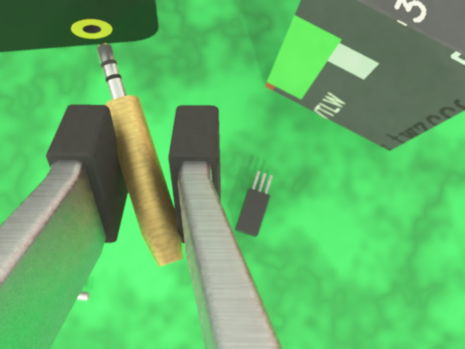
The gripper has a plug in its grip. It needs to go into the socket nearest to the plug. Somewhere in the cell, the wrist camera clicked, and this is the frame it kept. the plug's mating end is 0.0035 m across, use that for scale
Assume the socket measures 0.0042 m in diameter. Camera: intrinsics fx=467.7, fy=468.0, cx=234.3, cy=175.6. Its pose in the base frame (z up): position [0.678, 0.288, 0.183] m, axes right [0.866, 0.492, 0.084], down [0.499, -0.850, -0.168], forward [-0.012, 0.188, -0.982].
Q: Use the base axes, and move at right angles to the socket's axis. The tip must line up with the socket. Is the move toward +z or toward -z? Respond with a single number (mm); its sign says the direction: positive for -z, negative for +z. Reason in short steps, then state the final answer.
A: Move to the right ≈ -2.1 mm, along [0.79, 0.59, -0.16]
Move away from the viewer ≈ 0.9 mm, along [-0.13, -0.10, -0.99]
z: -2.1 × -0.16 + 0.9 × -0.99 = -0.6 mm
Final answer: 0.6
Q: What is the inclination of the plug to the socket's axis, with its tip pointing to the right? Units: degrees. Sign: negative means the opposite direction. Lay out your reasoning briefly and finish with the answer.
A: Tip at (103, 46)
50 mm back along its center line: (170, 261)
If it were straight, that would be at (123, 272)
The difference has a component of 47.8 px to the right
At about 4.91 px/mm, that's 47.8 / 4.91 = 9.7 mm
Its rear end leans asin(9.7 / 50) = 11° that way, so its tip points to the left
Final answer: -11
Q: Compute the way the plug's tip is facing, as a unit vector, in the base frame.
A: [-0.75, 0.66, 0.00]
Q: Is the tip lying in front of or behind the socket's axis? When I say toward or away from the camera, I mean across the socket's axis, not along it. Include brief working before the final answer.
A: Tip at (103, 46), socket at (91, 29)
Gap along the axis ≈ 4.6 mm
Pushed straight in, it lands at (101, 27)
Its miss has a component of 2.0 px toward the viewer
Scale that way ≈ 2.17 px/mm
Offset = 2.0 / 2.17 = 0.9 mm
Final answer: In front
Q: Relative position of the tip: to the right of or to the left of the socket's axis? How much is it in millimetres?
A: Right, 2.1 mm
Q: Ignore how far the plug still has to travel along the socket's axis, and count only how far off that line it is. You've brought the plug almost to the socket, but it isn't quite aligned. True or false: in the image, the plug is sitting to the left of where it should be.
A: False
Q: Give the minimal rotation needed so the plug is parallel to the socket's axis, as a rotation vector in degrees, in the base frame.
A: [0, 0, -11]
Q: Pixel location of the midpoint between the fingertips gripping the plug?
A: (150, 152)
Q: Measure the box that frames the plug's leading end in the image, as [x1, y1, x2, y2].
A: [97, 43, 108, 49]
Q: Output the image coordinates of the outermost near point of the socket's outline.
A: (91, 24)
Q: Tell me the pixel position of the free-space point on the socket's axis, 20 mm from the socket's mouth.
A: (99, 114)
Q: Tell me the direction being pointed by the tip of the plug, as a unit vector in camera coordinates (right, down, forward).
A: [-0.32, -0.94, 0.13]
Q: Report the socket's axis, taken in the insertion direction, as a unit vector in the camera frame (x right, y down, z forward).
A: [-0.13, -0.98, 0.16]
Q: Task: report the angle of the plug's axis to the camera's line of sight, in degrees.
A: 63°
